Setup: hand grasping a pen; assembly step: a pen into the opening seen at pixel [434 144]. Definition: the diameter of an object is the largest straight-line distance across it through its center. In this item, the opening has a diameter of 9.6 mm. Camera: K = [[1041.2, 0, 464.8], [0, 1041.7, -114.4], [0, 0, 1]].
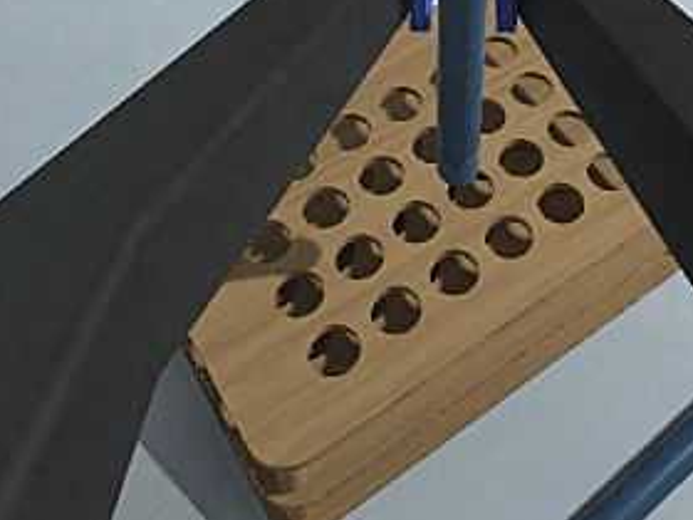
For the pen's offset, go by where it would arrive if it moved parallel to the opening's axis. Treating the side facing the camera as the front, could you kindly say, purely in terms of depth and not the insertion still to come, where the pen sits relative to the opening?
In front of it
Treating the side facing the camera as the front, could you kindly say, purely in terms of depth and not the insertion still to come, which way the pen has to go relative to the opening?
Toward the back
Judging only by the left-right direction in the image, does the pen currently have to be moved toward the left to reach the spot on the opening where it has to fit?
Yes
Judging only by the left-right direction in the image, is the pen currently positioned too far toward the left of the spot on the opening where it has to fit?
No
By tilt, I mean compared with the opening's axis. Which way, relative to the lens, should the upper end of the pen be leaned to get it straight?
Away from the lens
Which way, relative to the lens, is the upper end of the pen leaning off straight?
Toward the lens
